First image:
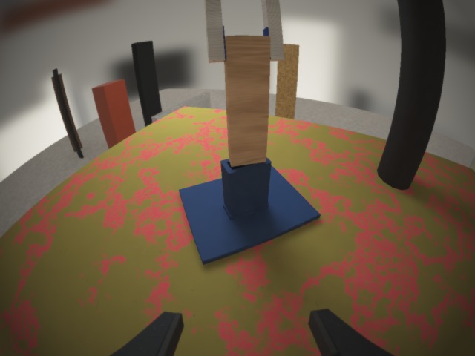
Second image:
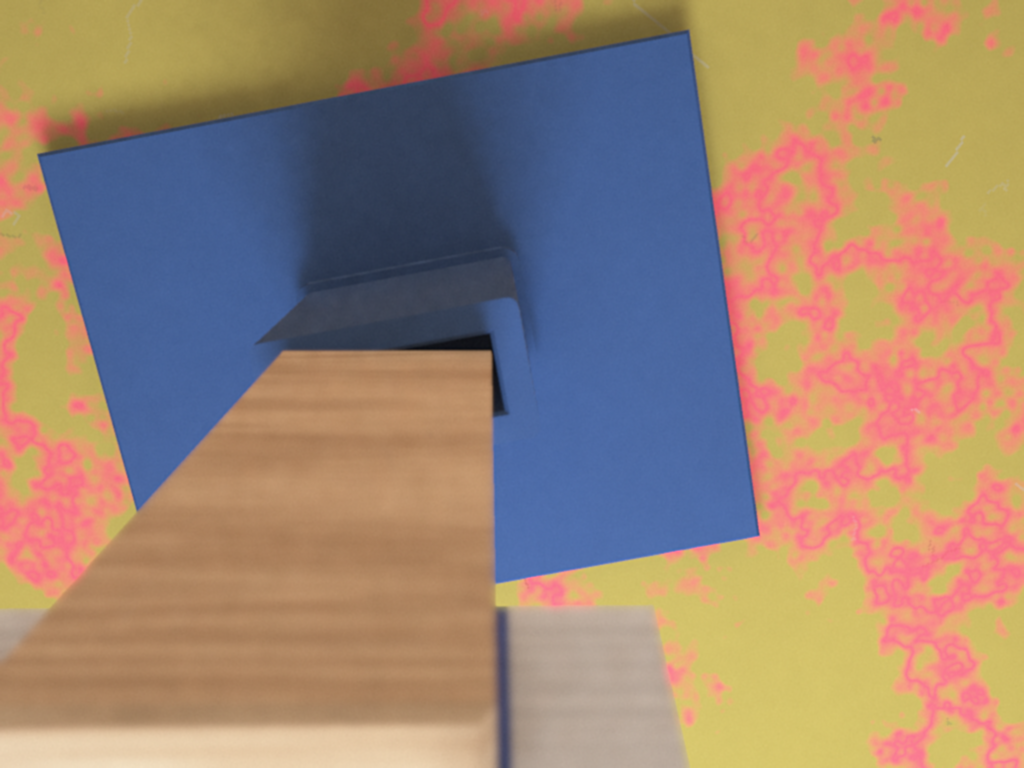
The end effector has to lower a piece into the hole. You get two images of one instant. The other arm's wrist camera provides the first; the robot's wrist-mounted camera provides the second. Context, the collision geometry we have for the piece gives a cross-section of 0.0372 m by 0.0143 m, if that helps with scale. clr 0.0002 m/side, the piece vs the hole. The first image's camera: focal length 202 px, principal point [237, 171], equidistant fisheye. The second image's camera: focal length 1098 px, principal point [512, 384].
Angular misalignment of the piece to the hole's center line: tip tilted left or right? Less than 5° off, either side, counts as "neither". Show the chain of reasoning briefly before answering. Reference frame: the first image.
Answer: Tip at [247, 161]
50 mm back along its center line: [247, 117]
If it were straight, that would be at [247, 117]
The difference has a component of 0.0 px right
At about 1.06 px/mm, that's 0.0 / 1.06 = 0.0 mm
Its rear end leans asin(0.0 / 50) = 0° that way
So: neither
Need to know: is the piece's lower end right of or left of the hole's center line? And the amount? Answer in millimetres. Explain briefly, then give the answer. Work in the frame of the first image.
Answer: Tip at [247, 161], hole at [245, 161]
Gap along the axis ≈ 0.1 mm
Pushed straight in, it lands at [247, 161]
Its miss has a component of 1.4 px right
Scale that way ≈ 0.94 px/mm
Offset = 1.4 / 0.94 = 1.5 mm
So: Right, 1.5 mm
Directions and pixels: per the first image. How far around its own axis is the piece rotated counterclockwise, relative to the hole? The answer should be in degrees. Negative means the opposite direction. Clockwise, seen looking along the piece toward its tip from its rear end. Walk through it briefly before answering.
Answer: Across its tip, its midline runs from [231, 163] to [262, 159]
Matched to the hole, that would run from [232, 165] to [261, 157]
So it's rolled about 11° clockwise
So: -11
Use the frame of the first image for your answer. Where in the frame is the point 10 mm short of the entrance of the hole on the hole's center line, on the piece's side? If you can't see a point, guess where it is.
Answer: [245, 153]
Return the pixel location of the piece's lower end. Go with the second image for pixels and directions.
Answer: [388, 388]
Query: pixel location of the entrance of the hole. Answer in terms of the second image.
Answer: [396, 391]
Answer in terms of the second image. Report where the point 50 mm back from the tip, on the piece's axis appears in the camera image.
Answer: [357, 472]
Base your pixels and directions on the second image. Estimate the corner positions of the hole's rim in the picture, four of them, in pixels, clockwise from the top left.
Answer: [285, 371], [490, 333], [505, 411], [304, 448]
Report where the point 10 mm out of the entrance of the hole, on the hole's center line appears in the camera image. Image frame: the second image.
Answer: [391, 405]
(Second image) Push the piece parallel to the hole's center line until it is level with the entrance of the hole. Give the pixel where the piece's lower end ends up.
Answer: [389, 387]
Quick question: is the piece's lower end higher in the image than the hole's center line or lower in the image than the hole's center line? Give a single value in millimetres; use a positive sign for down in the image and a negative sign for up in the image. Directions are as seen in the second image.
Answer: -0.7
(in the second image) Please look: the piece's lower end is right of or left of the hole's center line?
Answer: Left
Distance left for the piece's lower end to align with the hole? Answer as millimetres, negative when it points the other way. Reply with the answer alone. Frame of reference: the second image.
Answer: -1.3
